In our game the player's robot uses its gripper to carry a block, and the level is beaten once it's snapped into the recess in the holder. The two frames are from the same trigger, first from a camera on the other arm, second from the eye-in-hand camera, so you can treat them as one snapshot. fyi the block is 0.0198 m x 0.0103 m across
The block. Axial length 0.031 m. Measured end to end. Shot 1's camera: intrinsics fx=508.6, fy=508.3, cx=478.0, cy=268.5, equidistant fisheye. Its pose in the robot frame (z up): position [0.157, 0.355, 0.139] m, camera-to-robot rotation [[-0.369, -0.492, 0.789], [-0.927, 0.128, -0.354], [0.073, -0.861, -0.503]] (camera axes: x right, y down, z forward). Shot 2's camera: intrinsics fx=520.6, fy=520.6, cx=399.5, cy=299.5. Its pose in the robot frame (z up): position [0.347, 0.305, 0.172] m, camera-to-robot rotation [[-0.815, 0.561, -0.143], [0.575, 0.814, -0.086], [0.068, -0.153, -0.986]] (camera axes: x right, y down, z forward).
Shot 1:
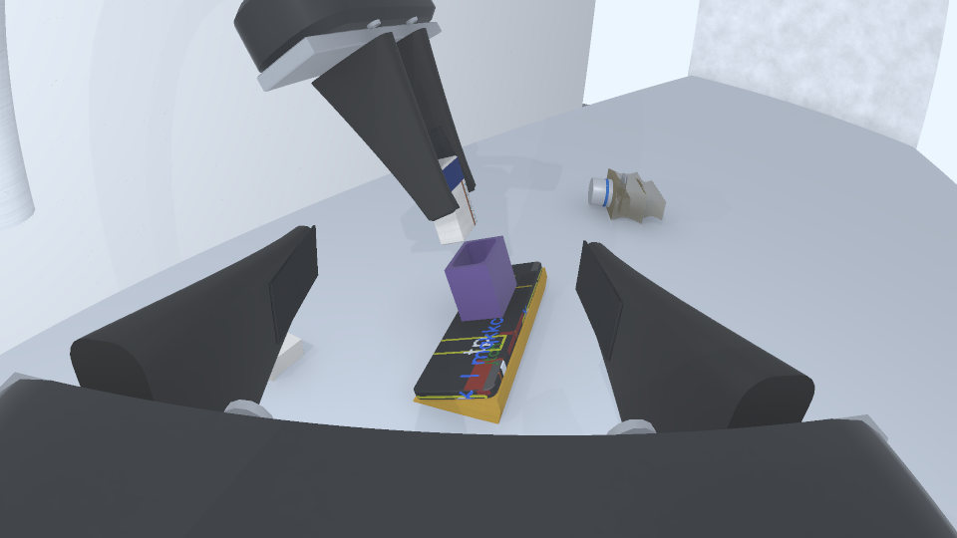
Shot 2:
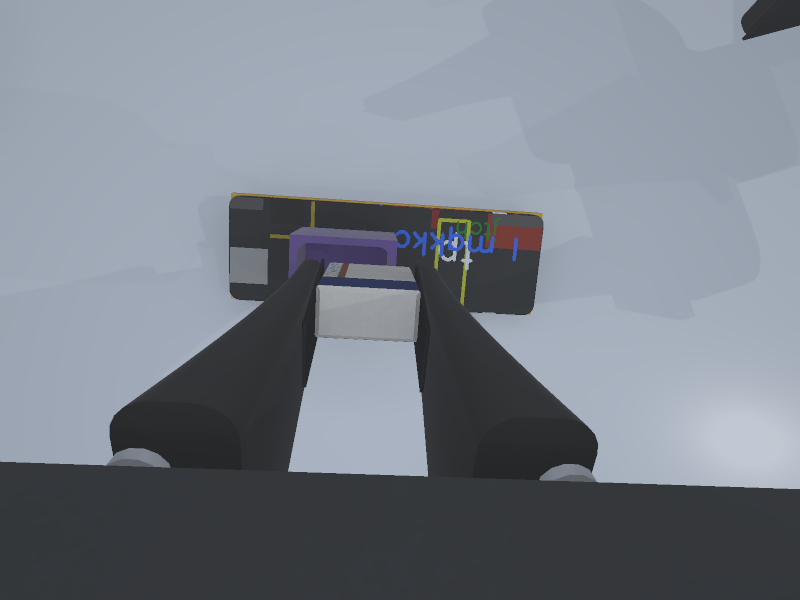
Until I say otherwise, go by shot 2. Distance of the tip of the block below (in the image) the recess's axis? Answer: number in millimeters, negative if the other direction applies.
1

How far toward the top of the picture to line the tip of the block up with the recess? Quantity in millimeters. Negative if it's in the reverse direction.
1

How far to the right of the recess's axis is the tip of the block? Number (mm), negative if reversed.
7

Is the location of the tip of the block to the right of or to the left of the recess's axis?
right

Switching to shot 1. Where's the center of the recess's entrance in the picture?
x=474, y=252

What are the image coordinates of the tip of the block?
x=460, y=234

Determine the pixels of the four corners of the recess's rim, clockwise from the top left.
x=467, y=242, x=497, y=237, x=483, y=262, x=449, y=267

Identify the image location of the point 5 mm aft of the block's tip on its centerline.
x=456, y=223

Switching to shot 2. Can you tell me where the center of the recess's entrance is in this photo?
x=342, y=273

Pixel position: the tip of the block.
x=369, y=284

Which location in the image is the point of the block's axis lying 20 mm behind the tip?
x=368, y=302

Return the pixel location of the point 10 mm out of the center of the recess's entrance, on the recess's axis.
x=340, y=279

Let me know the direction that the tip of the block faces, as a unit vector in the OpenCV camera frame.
[-0.05, -0.21, 0.98]

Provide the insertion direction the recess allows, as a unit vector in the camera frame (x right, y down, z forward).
[-0.05, -0.21, 0.98]

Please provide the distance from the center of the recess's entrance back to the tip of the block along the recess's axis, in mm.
12

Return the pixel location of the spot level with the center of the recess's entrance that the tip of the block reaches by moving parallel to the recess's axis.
x=369, y=276

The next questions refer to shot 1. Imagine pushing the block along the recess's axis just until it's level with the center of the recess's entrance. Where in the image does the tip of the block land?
x=468, y=260

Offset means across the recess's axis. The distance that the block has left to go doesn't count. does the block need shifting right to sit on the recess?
yes

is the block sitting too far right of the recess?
no
